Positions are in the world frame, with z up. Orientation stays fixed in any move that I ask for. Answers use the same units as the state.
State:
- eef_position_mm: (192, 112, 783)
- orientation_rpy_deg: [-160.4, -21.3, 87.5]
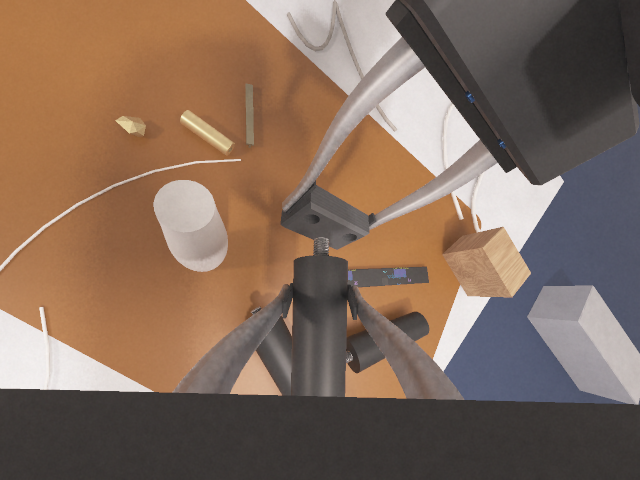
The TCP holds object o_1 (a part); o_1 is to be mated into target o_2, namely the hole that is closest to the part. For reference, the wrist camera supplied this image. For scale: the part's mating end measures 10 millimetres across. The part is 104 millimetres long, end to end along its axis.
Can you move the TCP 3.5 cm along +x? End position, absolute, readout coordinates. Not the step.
(227, 112, 783)
